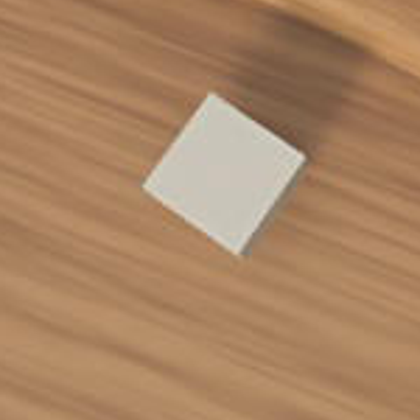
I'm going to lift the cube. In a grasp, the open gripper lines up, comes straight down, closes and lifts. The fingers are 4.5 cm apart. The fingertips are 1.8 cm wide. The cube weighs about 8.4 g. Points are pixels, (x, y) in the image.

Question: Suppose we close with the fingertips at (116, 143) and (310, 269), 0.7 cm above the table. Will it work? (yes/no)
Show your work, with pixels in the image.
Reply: Way in: clear.
The fingers overlap it by 1.4 cm from their tips.
Width at the pads: 2.0 cm
Once gripped, the pads press on it head-on.
Weight: about 8.4 g
Center of mass: (228, 180), 0.6 cm horizontally from the middle of where it's gripped
The pads can hold that.
Answer: yes
